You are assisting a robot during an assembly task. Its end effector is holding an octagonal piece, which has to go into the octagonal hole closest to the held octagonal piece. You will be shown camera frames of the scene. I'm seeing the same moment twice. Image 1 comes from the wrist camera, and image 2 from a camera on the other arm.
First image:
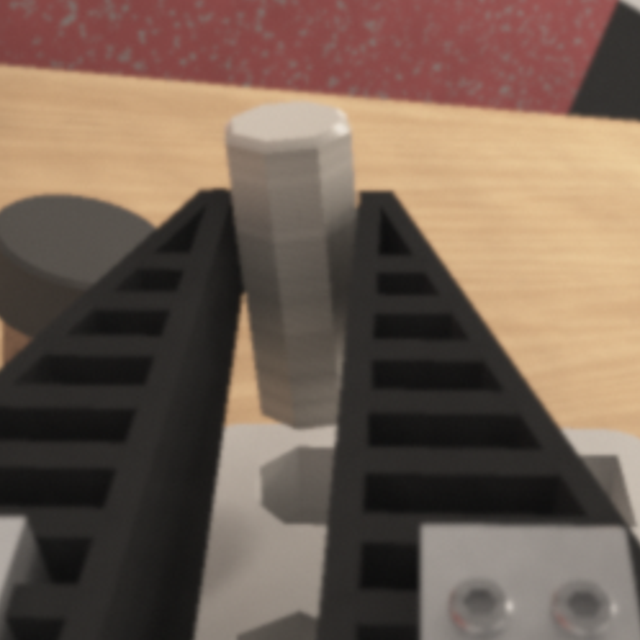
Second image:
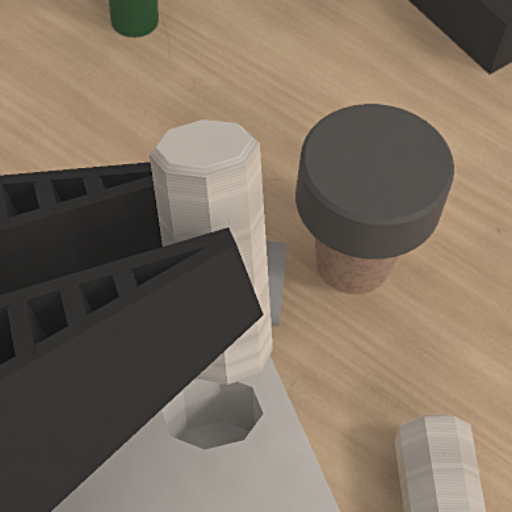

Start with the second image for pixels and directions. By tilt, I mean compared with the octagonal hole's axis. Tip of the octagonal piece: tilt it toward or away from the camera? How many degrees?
Away, 3°
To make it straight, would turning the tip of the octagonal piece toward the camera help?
No
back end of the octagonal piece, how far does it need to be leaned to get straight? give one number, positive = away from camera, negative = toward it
-3°
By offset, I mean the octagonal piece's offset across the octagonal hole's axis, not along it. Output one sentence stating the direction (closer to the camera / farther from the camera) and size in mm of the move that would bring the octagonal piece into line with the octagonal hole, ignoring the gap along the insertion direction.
Move it 1.0 mm closer to the camera.
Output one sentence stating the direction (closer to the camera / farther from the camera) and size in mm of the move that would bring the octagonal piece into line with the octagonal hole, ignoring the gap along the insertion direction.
Move it 1.0 mm closer to the camera.
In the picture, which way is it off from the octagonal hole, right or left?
right
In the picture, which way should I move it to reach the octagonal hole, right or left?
left
